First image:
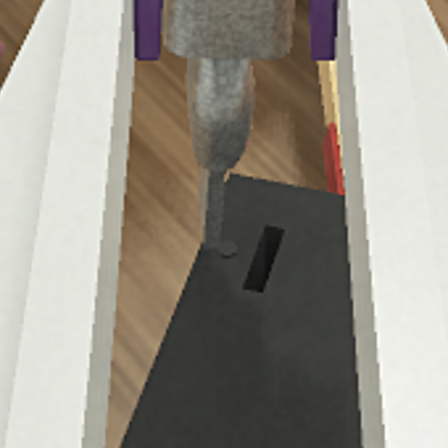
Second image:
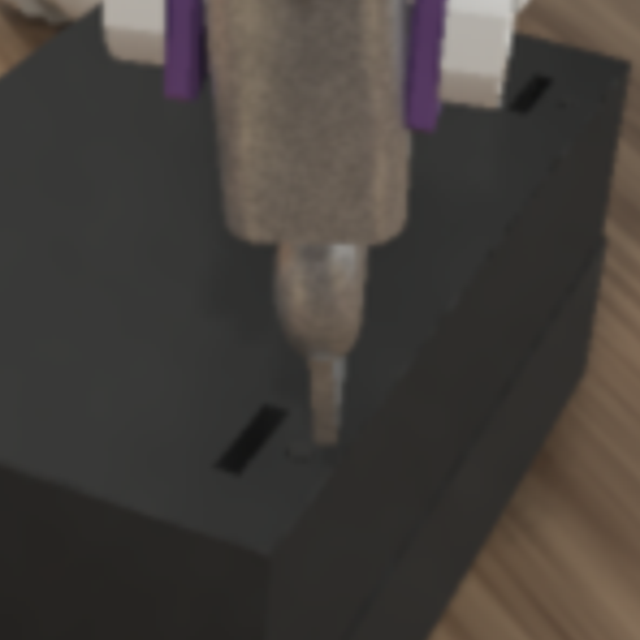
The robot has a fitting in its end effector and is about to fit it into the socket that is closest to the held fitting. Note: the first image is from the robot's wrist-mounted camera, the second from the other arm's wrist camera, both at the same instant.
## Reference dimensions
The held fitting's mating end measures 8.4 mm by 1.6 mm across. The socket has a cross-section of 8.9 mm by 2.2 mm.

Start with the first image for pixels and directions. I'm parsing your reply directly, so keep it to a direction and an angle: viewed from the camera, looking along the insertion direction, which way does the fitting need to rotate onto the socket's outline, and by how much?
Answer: clockwise 20°

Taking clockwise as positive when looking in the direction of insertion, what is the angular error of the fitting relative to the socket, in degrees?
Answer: -20°

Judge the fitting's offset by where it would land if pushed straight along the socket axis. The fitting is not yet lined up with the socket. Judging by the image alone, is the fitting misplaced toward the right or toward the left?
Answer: Toward the left

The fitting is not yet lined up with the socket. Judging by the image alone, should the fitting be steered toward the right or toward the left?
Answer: Toward the right

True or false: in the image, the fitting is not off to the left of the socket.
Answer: False

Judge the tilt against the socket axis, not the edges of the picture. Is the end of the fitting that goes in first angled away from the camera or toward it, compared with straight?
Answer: toward

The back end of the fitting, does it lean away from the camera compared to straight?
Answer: Yes

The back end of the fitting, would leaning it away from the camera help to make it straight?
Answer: No

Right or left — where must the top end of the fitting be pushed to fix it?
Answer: It must be pushed to the left.

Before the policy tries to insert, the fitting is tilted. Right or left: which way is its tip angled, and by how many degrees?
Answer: Left, 4 degrees

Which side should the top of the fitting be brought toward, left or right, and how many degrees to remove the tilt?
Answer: Left, 4°
